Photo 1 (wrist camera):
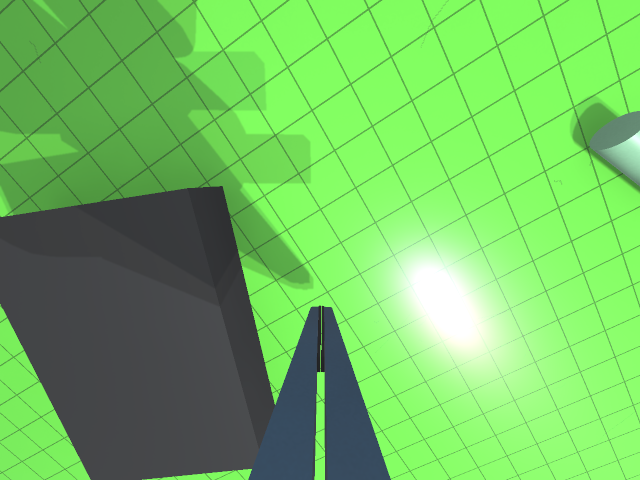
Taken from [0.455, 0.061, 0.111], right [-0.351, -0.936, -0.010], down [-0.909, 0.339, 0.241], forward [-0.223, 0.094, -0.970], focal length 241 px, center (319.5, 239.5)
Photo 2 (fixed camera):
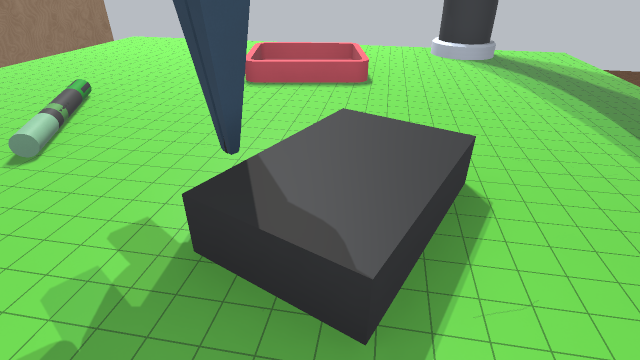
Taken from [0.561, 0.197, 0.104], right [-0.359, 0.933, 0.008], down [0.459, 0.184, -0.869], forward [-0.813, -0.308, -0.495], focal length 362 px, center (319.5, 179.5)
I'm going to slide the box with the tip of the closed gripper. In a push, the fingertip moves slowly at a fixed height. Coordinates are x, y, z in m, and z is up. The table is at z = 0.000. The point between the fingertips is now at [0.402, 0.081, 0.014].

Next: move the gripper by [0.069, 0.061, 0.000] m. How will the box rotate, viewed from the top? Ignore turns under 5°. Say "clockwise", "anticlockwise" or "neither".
anticlockwise

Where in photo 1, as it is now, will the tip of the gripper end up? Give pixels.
[118, 214]

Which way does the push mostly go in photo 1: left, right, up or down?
left

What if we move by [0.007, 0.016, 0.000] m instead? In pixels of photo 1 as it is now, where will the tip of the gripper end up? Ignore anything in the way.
[281, 310]
